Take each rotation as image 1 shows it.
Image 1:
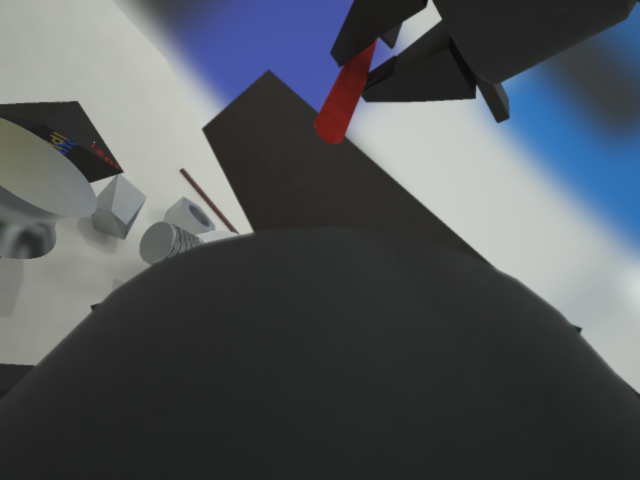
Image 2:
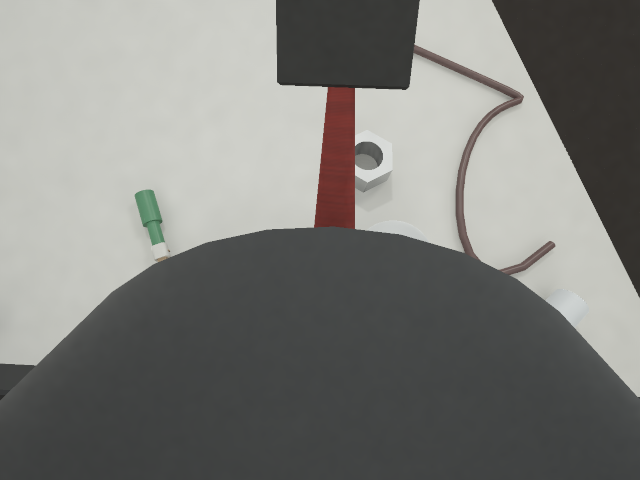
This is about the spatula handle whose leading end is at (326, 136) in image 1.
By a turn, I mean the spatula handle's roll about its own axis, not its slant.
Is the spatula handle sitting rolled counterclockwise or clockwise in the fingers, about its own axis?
counterclockwise
